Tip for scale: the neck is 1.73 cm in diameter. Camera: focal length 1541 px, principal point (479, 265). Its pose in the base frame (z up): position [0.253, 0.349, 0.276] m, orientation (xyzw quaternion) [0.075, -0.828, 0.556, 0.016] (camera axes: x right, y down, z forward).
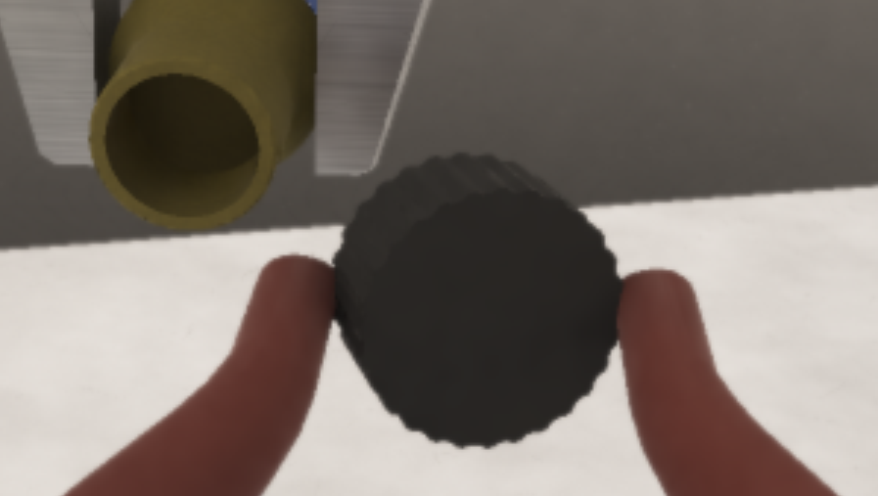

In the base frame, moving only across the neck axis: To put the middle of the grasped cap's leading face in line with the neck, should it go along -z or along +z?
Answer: +z
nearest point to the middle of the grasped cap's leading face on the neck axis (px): (169, 172)
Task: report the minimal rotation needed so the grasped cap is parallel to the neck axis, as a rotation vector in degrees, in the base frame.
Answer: [-8, -2, -18]
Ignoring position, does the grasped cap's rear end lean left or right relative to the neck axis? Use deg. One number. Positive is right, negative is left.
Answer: 16
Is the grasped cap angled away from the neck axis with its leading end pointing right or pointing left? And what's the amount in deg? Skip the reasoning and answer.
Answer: 16° left
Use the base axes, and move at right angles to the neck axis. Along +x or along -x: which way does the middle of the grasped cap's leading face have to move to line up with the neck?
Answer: +x
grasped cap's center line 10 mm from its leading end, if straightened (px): (452, 330)
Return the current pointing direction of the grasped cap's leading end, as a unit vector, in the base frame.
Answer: [0.40, -0.91, -0.07]
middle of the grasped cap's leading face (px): (456, 277)
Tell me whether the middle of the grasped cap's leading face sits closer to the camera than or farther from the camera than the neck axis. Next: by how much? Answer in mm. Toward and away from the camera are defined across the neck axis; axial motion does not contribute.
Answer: 3 mm farther
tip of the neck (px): (182, 147)
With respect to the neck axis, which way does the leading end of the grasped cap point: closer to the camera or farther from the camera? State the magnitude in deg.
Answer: 11° farther
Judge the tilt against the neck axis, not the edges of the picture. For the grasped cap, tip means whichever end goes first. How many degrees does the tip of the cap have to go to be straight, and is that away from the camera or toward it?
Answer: 11°, toward the camera
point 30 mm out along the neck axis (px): (105, 298)
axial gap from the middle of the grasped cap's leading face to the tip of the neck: 6 mm
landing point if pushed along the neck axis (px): (458, 249)
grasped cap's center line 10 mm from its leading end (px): (491, 317)
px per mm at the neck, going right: 11.1
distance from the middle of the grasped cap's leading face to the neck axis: 27 mm
